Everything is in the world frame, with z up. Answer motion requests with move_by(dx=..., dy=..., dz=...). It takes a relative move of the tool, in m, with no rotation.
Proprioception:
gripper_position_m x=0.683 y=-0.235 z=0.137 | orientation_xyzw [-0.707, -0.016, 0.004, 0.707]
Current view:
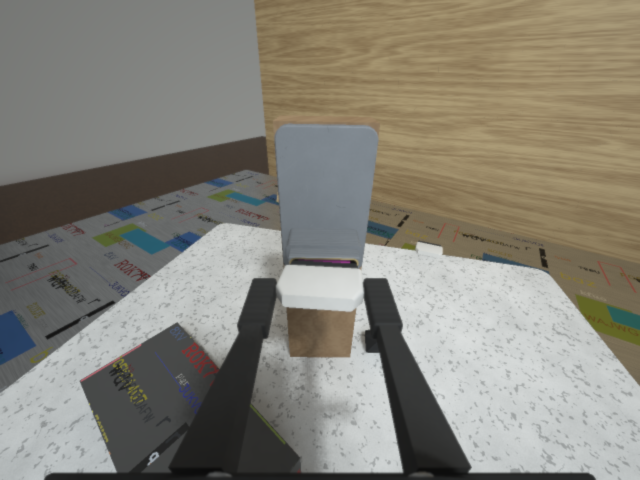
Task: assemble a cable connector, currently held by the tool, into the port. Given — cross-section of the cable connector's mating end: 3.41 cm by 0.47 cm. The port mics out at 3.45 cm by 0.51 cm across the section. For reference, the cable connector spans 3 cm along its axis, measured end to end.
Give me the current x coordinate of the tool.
0.683
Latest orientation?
[-0.707, -0.016, 0.004, 0.707]
